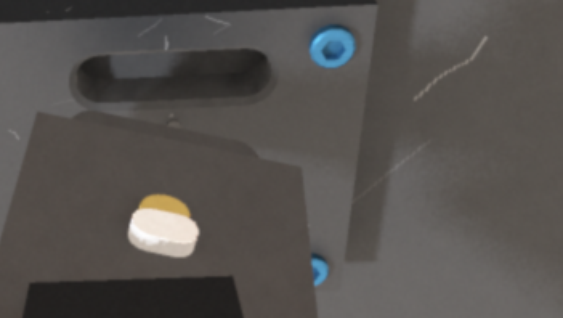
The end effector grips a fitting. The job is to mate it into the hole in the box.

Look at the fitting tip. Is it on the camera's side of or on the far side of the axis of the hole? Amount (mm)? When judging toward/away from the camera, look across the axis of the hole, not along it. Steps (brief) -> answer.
Leading end at (161, 146), hole at (173, 79)
Gap along the axis ≈ 11.9 mm
Pushed straight in, it lands at (158, 97)
Its miss has a component of 16.9 px away from the camera
Scale that way ≈ 6.12 px/mm
Offset = 16.9 / 6.12 = 2.8 mm
Final answer: Far side, 2.8 mm
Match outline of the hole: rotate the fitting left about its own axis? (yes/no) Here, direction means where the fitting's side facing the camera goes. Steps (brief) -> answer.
Across its leading end, its midline runs from (69, 127) to (254, 166)
Matched to the hole, that would run from (68, 146) to (257, 147)
So it's rolled about 14° right
Final answer: Yes
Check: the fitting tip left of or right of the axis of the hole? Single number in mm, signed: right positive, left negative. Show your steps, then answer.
Leading end at (161, 146), hole at (173, 79)
Gap along the axis ≈ 11.9 mm
Pushed straight in, it lands at (158, 97)
Its miss has a component of 15.7 px left
Scale that way ≈ 7.2 px/mm
Offset = 15.7 / 7.2 = 2.2 mm
Final answer: -2.2
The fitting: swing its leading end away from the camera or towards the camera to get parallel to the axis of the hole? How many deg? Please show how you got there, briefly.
Leading end at (161, 146)
20 mm back along its center line: (153, 239)
If it were straight, that would be at (167, 246)
The difference has a component of 7.2 px towards the camera
At about 6.54 px/mm, that's 7.2 / 6.54 = 1.1 mm
Its back end leans asin(1.1 / 20) = 3° that way, so its leading end points away from the camera
Final answer: Towards, 3 degrees
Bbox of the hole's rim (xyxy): [75, 51, 271, 106]
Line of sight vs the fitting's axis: 33 degrees
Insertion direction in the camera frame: [0.04, -0.64, 0.77]
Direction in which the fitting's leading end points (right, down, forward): [0.13, -0.60, 0.79]
